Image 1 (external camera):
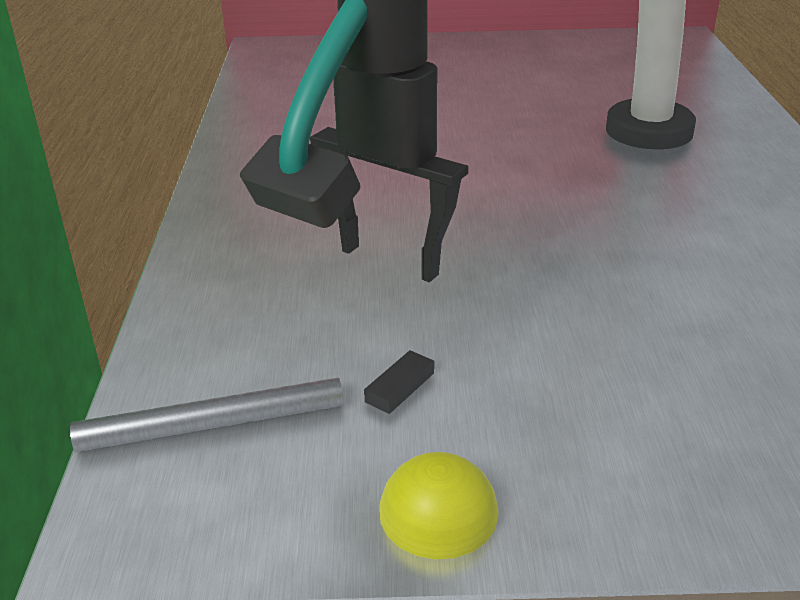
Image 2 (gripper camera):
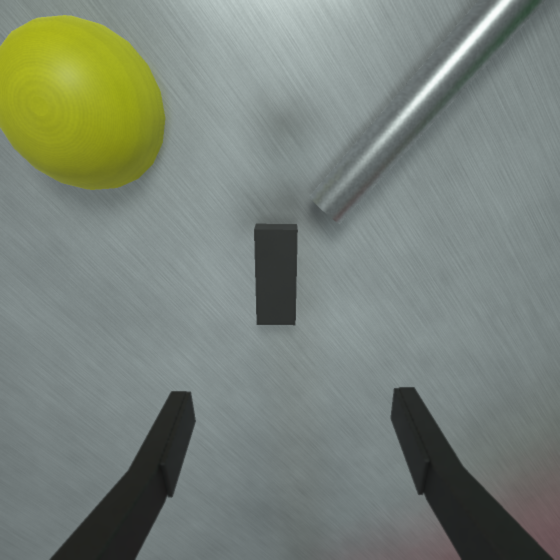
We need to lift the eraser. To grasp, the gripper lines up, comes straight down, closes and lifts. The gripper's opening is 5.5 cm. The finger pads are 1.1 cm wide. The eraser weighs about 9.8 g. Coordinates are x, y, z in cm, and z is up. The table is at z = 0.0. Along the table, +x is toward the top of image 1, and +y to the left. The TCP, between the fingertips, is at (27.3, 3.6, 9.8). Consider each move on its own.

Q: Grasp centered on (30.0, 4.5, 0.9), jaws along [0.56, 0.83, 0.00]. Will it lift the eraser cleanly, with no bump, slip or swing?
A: No.

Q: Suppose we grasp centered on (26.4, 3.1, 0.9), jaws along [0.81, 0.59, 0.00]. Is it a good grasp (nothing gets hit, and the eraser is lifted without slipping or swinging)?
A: Yes

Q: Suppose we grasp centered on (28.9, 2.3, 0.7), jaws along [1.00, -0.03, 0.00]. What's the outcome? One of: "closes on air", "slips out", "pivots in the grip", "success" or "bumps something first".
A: bumps something first

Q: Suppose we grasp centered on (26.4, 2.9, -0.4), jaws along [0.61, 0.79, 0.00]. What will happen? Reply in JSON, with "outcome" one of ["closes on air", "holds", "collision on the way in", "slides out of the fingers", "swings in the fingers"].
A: {"outcome": "collision on the way in"}

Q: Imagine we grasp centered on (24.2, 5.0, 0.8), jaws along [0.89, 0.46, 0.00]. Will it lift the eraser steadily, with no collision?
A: No.

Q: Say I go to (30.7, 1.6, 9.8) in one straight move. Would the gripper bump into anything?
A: No

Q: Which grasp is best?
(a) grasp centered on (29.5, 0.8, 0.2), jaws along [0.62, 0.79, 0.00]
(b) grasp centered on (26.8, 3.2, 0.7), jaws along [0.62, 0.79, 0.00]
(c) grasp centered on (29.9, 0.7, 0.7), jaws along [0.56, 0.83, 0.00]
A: (b)

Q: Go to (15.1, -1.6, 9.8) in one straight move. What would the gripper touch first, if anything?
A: Nothing
